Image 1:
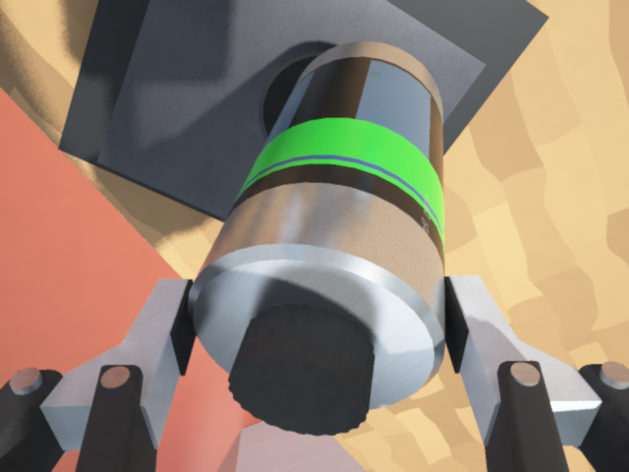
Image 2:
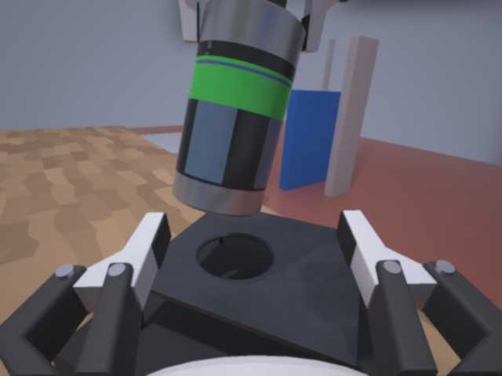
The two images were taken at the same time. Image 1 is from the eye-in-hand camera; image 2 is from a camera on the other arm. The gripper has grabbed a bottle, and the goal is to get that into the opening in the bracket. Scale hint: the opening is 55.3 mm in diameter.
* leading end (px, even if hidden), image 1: (365, 115)
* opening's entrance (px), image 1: (321, 117)
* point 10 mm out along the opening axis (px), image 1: (321, 124)
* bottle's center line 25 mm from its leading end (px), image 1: (356, 151)
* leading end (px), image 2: (216, 201)
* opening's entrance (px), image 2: (236, 253)
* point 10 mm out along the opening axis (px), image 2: (236, 241)
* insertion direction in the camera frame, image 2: [-0.06, 0.93, 0.36]
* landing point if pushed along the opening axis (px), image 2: (215, 270)
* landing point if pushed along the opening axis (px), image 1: (355, 76)

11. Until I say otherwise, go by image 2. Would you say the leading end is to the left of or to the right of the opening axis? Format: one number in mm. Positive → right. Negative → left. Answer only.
-14

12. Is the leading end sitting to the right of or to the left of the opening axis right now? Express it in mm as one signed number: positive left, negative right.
14

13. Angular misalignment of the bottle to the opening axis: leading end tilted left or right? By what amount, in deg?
10.5° left

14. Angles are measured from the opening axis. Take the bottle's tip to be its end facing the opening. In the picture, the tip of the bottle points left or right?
left

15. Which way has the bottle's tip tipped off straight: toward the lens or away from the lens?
Toward the lens, by 8.8°.

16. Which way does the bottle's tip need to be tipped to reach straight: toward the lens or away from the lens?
Away from the lens, by 8.8°.

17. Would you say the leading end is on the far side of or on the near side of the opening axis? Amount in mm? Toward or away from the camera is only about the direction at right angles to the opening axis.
20 mm to the near side

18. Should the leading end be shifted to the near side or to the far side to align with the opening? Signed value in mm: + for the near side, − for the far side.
-20

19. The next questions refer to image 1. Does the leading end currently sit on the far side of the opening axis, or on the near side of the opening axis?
near side

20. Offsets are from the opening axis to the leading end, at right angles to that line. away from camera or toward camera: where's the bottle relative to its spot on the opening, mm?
toward camera, 17 mm
